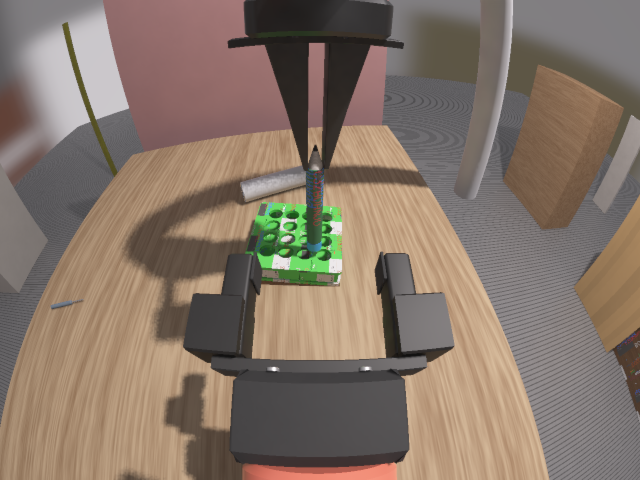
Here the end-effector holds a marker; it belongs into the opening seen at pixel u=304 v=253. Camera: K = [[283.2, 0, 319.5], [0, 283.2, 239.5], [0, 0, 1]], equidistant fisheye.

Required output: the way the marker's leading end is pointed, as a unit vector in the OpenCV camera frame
[-0.02, 0.71, 0.70]
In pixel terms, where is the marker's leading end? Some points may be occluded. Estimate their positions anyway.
(314, 247)
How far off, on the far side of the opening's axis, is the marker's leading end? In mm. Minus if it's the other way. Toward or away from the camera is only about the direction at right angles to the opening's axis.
1.4
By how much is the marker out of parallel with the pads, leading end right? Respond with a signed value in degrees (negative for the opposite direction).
0
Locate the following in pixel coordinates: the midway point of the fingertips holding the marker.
(314, 166)
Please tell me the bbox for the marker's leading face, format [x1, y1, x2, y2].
[307, 242, 320, 251]
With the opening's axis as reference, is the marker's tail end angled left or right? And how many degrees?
2° left
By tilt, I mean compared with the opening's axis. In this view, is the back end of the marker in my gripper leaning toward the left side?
Yes
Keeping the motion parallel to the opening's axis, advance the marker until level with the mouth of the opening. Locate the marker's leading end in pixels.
(313, 252)
